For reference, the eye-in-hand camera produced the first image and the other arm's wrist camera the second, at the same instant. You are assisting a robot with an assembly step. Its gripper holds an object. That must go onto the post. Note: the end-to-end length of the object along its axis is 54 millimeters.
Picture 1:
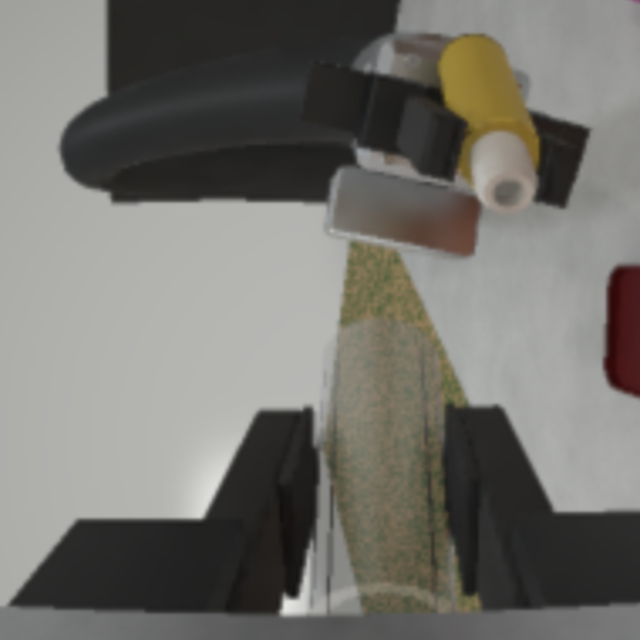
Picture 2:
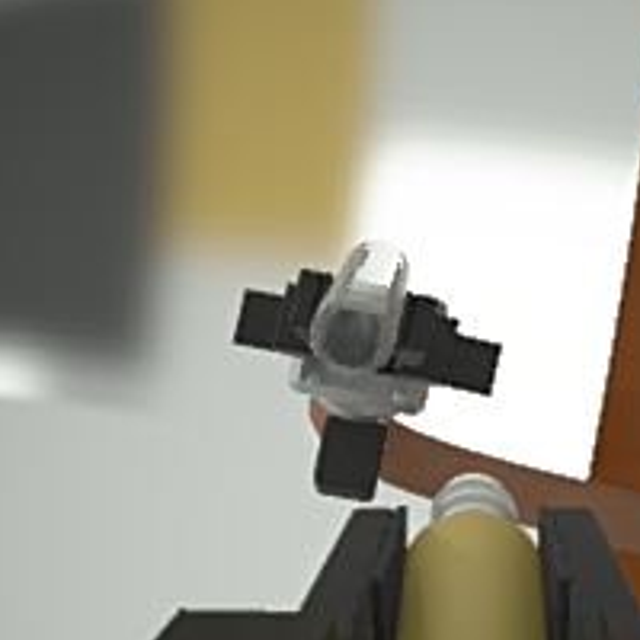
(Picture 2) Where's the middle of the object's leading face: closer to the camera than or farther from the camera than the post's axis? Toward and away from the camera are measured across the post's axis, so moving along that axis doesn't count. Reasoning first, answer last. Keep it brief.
Leading end at [351, 338], post at [473, 500]
Gap along the axis ≈ 59.4 mm
Pushed straight on, it lands at [305, 467]
Its miss has a component of 5.8 px closer to the camera
Scale that way ≈ 4.43 px/mm
Offset = 5.8 / 4.43 = 1.3 mm
=> Closer

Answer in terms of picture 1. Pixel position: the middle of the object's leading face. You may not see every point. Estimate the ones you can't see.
[379, 360]

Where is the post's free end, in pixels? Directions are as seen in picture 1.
[508, 193]

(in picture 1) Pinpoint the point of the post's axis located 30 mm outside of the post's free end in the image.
[527, 266]

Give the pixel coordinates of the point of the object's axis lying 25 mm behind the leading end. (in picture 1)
[380, 465]

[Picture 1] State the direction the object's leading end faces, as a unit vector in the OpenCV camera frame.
[0.00, -0.75, 0.66]

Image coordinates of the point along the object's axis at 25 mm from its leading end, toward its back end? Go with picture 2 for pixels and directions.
[364, 303]

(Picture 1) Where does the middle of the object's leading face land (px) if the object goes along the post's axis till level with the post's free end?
[377, 193]

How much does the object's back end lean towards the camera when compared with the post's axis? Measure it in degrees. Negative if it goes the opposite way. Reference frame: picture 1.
0
